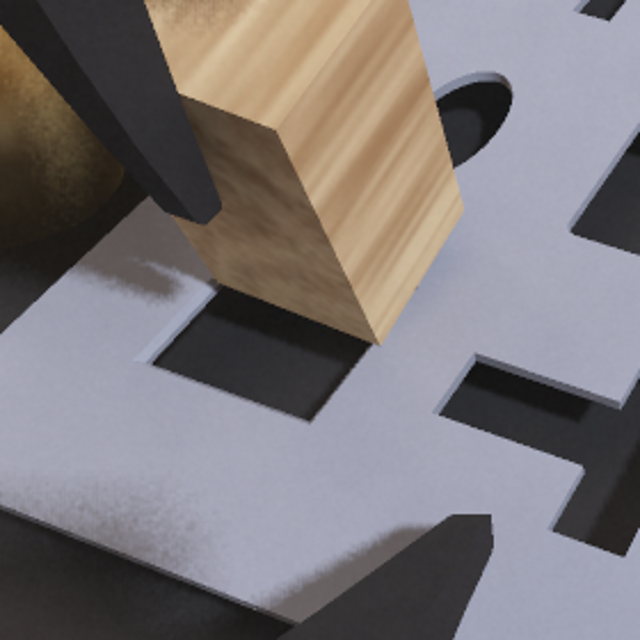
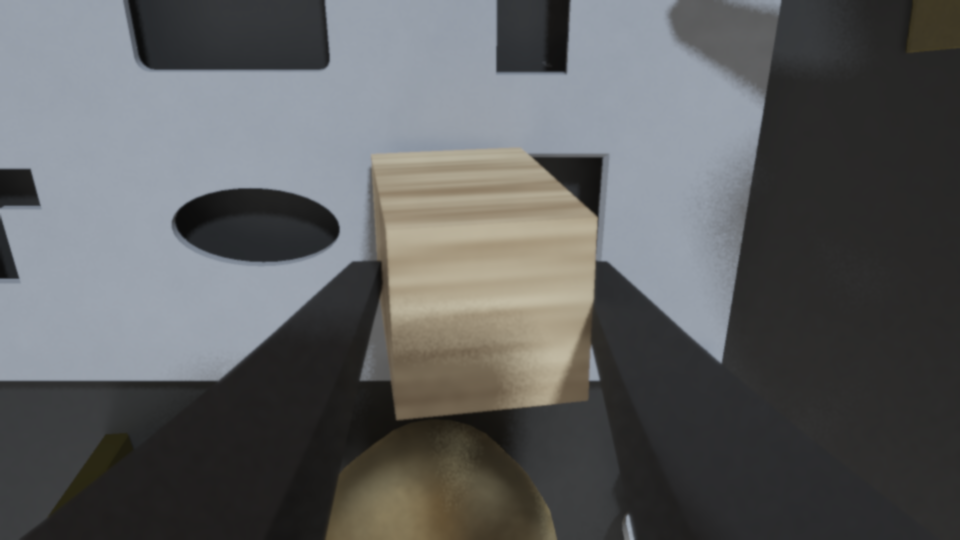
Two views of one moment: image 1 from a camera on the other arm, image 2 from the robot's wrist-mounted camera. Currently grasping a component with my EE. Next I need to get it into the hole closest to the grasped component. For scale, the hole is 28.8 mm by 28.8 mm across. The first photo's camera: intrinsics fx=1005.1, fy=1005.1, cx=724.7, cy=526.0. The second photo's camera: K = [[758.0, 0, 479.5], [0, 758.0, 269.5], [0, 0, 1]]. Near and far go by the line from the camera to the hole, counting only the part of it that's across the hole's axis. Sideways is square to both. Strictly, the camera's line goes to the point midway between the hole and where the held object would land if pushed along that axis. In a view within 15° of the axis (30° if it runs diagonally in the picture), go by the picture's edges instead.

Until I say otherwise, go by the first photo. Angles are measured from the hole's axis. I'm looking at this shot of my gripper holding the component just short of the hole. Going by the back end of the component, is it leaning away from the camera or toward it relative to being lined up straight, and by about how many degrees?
Toward the camera, 10°
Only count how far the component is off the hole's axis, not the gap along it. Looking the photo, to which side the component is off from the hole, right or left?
Right
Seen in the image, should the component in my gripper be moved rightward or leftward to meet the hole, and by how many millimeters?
Leftward, 13.4 mm
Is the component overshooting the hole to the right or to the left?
right
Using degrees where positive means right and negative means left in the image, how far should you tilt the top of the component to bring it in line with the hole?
4°
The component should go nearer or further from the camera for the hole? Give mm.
Nearer, 8.4 mm.
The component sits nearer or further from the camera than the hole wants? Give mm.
Further, 8.4 mm.
